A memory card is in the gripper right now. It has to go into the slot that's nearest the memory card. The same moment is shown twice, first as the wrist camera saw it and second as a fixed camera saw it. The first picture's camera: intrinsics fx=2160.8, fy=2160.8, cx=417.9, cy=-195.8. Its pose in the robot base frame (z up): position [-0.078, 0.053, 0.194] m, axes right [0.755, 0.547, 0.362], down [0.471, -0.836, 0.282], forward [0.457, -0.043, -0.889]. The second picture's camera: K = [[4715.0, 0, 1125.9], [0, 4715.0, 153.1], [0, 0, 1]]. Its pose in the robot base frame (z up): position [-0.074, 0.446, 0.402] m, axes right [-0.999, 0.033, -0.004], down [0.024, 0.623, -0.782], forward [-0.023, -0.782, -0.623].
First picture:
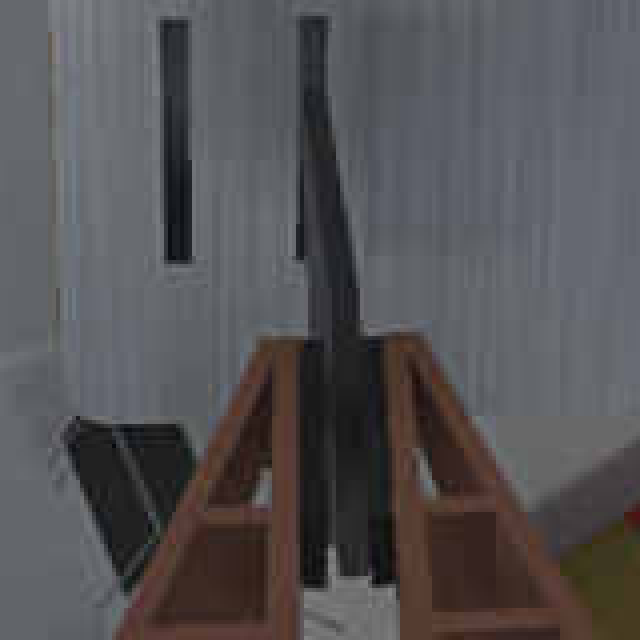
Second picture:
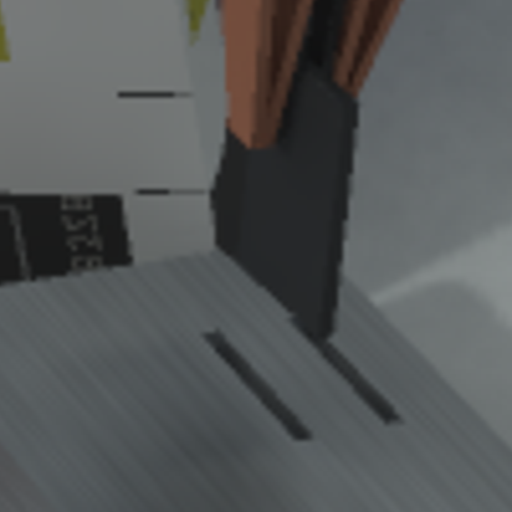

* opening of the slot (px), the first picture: (311, 140)
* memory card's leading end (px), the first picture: (316, 212)
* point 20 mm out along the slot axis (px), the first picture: (319, 248)
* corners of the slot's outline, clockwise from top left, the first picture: (298, 16), (327, 16), (324, 260), (296, 261)
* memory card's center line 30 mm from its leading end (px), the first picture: (347, 423)
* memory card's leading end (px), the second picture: (273, 290)
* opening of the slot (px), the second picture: (257, 385)
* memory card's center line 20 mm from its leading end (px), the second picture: (288, 145)
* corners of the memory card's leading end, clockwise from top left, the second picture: (214, 244), (229, 241), (333, 337), (318, 340)
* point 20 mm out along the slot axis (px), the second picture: (281, 245)
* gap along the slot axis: 14 mm
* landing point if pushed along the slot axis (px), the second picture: (256, 385)
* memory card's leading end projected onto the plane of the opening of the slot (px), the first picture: (312, 141)

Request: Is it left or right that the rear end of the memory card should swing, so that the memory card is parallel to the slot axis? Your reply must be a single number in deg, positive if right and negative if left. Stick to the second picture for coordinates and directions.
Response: 3

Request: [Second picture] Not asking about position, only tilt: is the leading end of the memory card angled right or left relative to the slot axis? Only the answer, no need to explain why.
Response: right

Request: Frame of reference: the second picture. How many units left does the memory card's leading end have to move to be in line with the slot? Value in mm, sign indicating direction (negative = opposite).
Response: 0

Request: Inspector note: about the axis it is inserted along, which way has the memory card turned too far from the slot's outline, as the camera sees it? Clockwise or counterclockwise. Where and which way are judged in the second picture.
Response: counterclockwise

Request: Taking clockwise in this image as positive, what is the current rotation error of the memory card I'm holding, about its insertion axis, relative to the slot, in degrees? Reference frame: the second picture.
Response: -2°

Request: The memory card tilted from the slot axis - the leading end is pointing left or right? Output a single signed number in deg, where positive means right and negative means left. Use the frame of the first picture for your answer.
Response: -2
